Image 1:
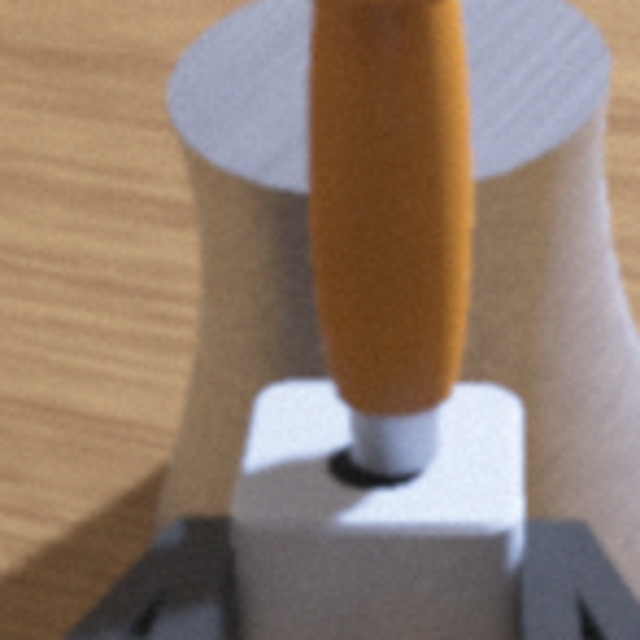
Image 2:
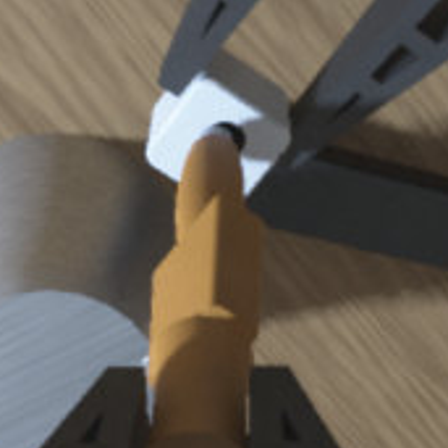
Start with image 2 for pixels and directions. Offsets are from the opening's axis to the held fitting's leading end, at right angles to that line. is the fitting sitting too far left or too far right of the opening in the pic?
too far left
